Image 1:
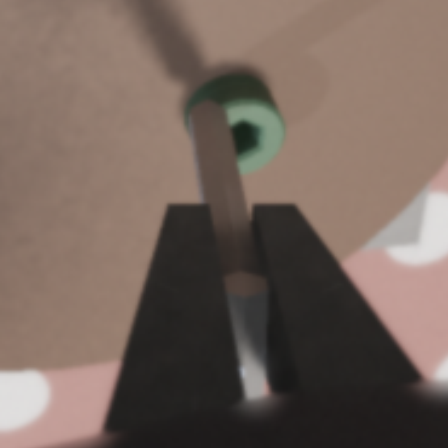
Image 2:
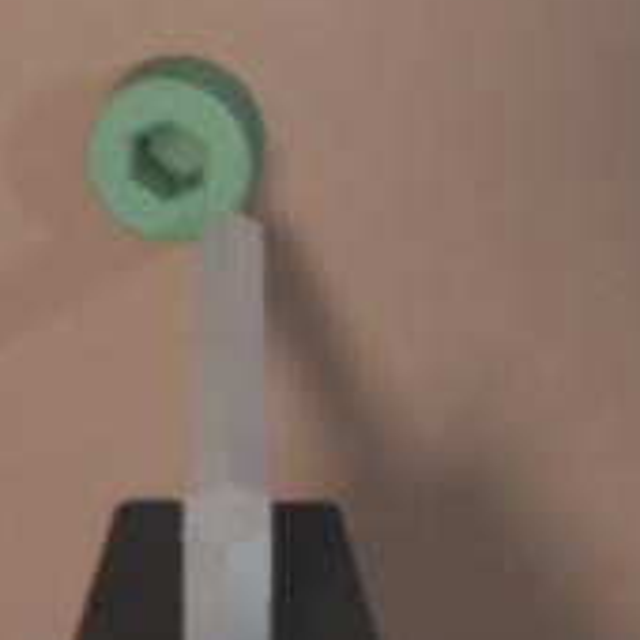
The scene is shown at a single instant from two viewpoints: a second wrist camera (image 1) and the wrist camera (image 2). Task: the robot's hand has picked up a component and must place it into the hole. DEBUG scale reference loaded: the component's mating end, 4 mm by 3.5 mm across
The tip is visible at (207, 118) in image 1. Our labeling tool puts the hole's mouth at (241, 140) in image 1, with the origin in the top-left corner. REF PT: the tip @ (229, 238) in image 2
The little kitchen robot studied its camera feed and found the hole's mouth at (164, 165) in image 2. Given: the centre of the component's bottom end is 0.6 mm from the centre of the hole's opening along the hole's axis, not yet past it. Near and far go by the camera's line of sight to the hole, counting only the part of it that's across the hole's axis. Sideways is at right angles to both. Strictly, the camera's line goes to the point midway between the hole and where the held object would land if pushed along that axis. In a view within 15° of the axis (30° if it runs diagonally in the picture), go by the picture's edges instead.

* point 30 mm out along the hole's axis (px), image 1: (334, 352)
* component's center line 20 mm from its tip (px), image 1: (223, 205)
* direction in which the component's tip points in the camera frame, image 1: [0.00, -0.33, 0.94]
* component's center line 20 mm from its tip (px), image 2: (227, 477)
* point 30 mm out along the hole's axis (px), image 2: (25, 392)
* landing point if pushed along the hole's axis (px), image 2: (231, 234)
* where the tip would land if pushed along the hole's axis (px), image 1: (205, 114)

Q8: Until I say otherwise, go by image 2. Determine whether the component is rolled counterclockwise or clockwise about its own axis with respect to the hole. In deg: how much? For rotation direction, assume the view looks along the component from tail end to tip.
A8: 0.9° counterclockwise

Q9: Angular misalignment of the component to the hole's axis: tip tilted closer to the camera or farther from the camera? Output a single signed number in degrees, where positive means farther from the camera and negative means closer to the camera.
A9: -7.8

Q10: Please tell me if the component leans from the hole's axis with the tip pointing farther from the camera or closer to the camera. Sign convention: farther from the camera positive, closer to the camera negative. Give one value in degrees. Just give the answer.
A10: -7.8

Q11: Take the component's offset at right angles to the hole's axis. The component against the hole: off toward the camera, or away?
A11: away

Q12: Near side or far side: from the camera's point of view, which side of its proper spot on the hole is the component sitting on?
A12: Far side

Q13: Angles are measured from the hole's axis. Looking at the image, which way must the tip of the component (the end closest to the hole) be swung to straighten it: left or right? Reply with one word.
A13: right

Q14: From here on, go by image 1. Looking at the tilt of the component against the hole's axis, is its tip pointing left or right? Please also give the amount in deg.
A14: 4.4° right
